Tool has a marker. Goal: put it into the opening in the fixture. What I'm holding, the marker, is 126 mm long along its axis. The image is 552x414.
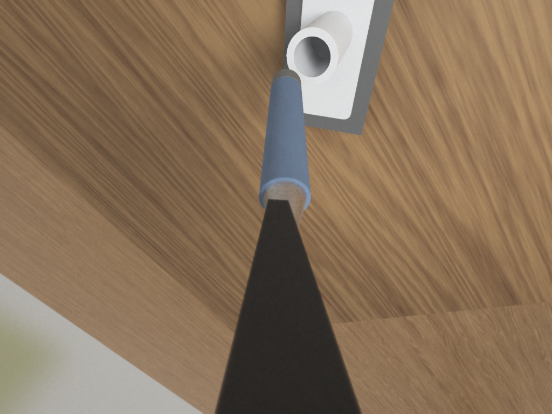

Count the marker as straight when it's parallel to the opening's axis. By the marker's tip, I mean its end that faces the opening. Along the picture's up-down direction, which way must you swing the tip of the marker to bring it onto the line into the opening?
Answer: Downward
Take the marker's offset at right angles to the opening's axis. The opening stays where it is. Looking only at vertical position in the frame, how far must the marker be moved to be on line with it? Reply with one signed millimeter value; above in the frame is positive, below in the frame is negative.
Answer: +13.7 mm
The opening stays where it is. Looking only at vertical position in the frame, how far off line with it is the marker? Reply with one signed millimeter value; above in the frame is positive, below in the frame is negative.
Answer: -13.7 mm
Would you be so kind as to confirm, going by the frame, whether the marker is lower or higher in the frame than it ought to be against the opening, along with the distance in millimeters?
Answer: Lower, 13.7 mm
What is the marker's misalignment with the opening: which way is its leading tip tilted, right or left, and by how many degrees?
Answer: Left, 16 degrees
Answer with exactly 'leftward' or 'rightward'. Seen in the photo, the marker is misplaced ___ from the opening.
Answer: leftward
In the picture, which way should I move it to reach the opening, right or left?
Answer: right
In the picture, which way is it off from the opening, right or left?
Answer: left
